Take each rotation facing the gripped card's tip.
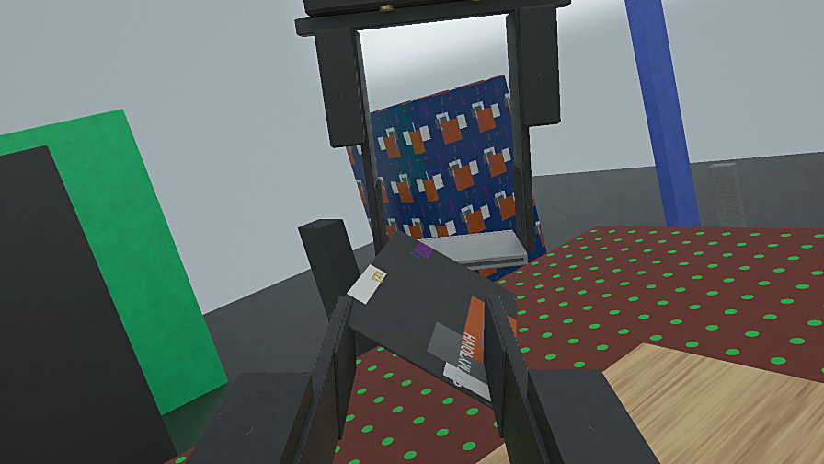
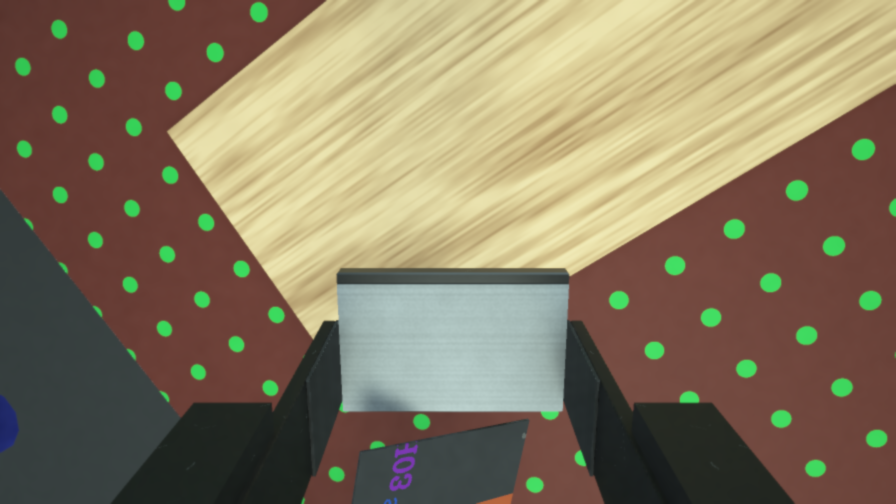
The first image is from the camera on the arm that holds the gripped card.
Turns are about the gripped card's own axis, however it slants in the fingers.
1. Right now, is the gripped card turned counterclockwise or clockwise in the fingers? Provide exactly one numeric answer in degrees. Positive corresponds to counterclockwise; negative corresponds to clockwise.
28.0
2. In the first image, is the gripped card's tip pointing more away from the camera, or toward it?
away
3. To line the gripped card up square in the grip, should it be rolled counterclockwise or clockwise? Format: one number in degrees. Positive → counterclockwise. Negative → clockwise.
-28.0
